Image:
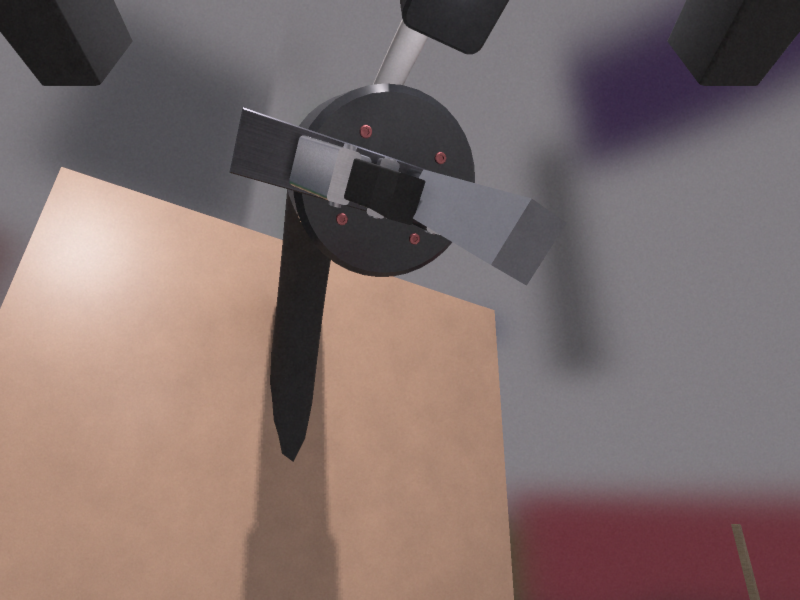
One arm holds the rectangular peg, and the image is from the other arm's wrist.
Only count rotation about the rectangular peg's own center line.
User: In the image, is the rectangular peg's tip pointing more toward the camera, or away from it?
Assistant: Toward
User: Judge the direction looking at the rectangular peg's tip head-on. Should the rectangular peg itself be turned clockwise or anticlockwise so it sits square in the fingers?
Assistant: Anticlockwise
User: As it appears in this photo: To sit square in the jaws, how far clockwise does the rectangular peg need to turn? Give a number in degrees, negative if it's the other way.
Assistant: -13
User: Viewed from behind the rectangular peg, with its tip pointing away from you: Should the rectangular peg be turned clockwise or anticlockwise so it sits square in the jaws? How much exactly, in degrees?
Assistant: 13° clockwise
